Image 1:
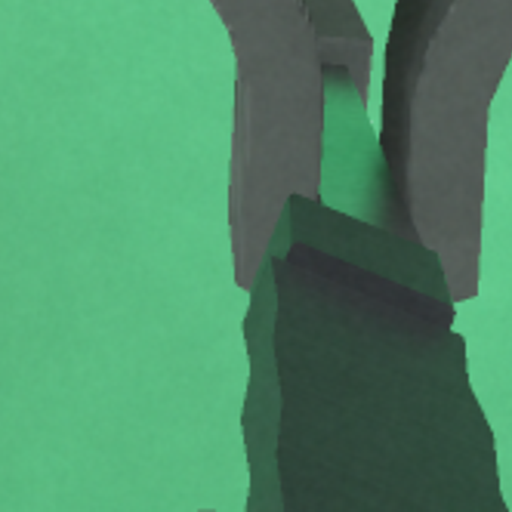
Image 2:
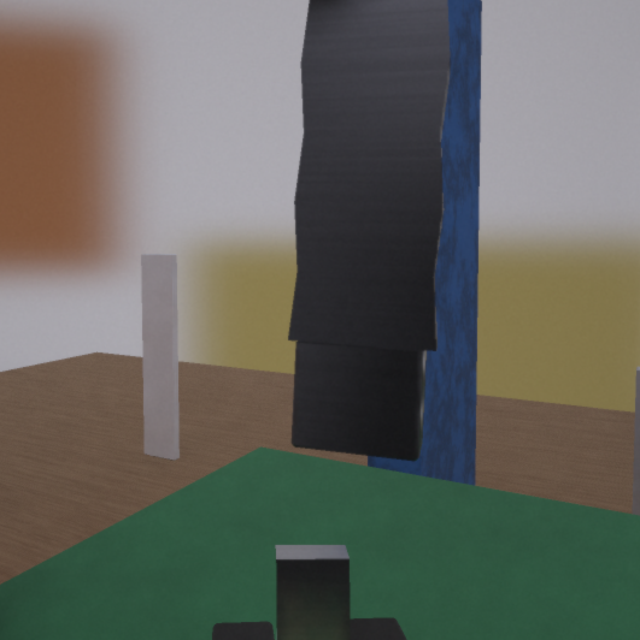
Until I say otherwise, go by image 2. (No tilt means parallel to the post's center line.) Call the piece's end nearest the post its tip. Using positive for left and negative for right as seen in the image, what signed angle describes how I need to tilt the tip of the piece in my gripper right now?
-3.2°

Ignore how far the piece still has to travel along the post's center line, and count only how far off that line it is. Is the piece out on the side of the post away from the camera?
No

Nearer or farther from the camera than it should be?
nearer

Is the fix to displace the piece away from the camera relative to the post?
Yes

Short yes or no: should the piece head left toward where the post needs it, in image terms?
Yes

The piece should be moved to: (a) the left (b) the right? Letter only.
a
